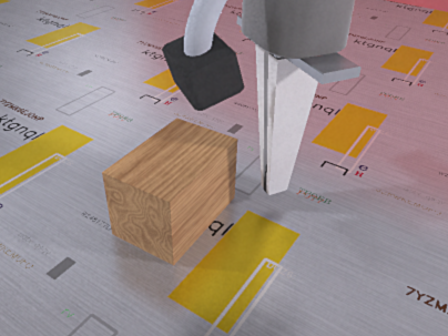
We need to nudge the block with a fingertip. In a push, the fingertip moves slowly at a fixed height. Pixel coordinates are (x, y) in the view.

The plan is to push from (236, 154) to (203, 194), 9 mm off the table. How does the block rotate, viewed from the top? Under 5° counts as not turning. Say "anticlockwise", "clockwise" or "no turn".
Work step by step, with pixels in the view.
In the view, it goes mostly down.
The center of mass is at (175, 186). Projected to the push's height, it's at (176, 205).
The push's line passes right of the center of mass.
Pushing down, right of the center of mass, turns it clockwise.
Answer: clockwise
